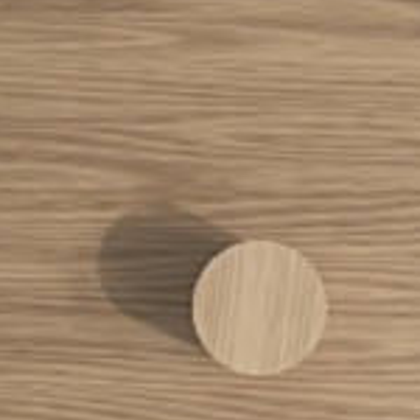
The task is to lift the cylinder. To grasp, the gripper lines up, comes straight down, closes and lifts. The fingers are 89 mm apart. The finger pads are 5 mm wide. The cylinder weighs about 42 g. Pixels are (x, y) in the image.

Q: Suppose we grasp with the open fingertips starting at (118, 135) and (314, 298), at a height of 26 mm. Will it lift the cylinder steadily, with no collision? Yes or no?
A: No
